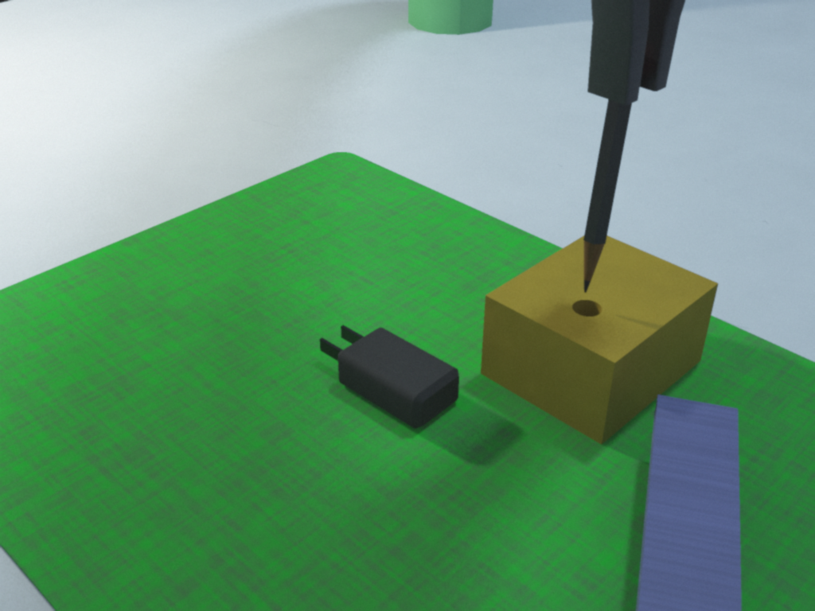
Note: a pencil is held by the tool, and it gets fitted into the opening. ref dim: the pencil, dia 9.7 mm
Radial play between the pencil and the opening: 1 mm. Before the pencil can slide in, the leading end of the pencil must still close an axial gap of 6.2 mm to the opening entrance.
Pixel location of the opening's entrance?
(587, 308)
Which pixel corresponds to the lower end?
(585, 292)
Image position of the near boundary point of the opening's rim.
(586, 316)
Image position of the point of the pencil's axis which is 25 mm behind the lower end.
(595, 234)
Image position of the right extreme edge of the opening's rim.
(602, 310)
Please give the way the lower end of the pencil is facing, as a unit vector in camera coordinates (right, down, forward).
[-0.07, 0.88, 0.46]
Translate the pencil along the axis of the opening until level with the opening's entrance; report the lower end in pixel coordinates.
(583, 304)
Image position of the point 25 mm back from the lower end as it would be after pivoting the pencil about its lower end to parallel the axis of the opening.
(592, 237)
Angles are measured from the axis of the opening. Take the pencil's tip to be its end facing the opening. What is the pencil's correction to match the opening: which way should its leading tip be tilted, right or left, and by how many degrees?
Right, 2.4 degrees
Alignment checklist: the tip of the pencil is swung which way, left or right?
left
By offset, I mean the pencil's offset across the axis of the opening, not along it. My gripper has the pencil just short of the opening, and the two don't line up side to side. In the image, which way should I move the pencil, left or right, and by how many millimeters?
Right, 1.6 mm
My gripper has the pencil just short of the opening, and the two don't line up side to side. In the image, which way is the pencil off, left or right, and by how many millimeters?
Left, 1.6 mm
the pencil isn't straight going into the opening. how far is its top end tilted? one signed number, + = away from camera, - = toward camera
+7.5°
